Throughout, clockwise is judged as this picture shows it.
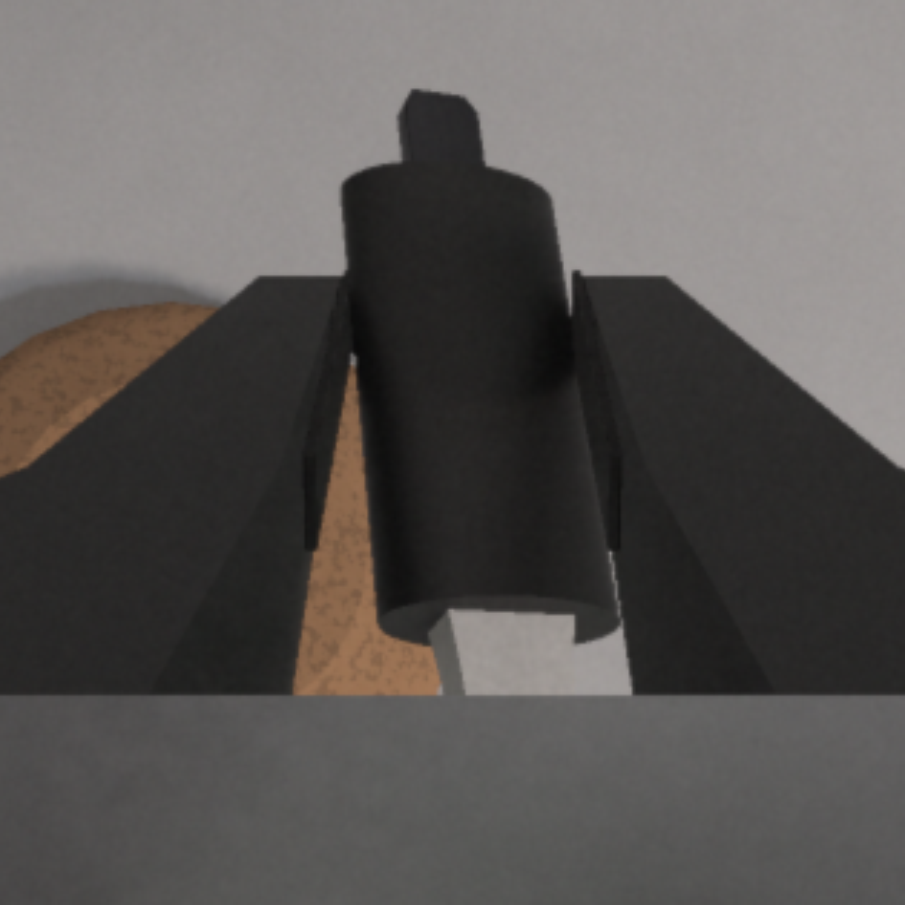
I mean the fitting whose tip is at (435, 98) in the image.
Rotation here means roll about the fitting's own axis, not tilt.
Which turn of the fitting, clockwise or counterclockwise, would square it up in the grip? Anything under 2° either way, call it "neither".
counterclockwise
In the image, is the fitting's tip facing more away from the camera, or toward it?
away
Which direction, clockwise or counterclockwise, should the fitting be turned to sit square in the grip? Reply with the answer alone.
counterclockwise
